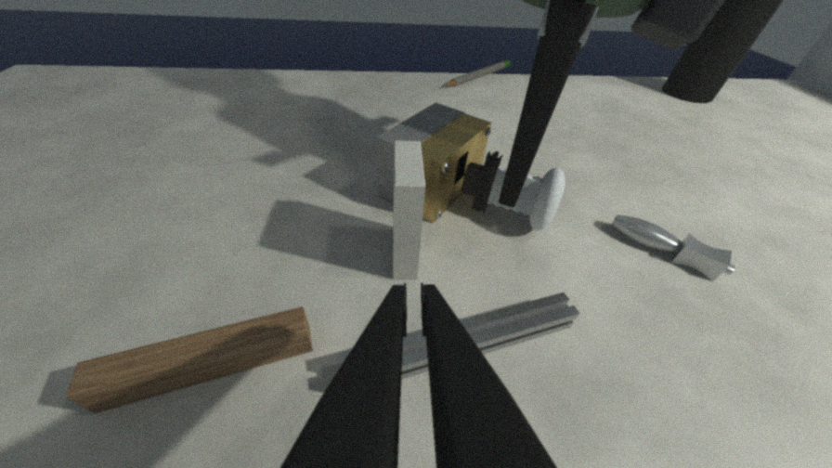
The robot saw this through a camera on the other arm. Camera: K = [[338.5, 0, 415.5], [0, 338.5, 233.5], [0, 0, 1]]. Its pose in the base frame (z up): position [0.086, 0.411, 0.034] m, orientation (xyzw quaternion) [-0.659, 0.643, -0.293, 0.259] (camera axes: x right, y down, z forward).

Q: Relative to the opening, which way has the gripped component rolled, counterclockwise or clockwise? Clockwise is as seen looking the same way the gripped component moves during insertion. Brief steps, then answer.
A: Across its leading end, its midline runs from (461, 189) to (468, 163)
Matched to the opening, that would run from (463, 187) to (467, 165)
So it's rolled about 20° clockwise
So: clockwise
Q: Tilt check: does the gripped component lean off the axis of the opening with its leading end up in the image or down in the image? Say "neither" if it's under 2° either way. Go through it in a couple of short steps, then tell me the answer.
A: Leading end at (465, 176)
50 mm back along its center line: (531, 195)
If it were straight, that would be at (528, 202)
The difference has a component of 8.3 px up in the image
At about 1.45 px/mm, that's 8.3 / 1.45 = 5.7 mm
Its back end leans asin(5.7 / 50) = 7° that way, so its leading end points down in the image
So: down
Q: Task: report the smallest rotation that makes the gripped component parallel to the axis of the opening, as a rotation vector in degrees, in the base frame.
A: [-1, 1, -13]
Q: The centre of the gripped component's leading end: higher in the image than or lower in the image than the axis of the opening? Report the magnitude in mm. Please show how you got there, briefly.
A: Leading end at (465, 176), opening at (461, 168)
Gap along the axis ≈ 4.5 mm
Pushed straight in, it lands at (460, 174)
Its miss has a component of 6.6 px down in the image
Scale that way ≈ 1.36 px/mm
Offset = 6.6 / 1.36 = 4.9 mm
So: 4.9 mm lower
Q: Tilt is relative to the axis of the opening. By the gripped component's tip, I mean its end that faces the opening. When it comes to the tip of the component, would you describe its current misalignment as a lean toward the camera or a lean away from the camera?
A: Toward
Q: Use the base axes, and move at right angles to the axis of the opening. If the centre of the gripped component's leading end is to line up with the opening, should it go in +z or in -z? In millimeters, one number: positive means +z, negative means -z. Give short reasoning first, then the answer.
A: Move down in the image ≈ -4.9 mm, along [-0.47, 0.33, -0.82]
Move away from the camera ≈ -3.5 mm, along [0.67, -0.46, -0.57]
z: -4.9 × -0.82 + -3.5 × -0.57 = 6.0 mm
So: 6.0
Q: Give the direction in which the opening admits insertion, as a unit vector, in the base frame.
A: [0.57, 0.82, 0.00]
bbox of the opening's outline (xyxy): [454, 150, 468, 184]
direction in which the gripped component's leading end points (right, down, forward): [-0.93, -0.30, 0.22]
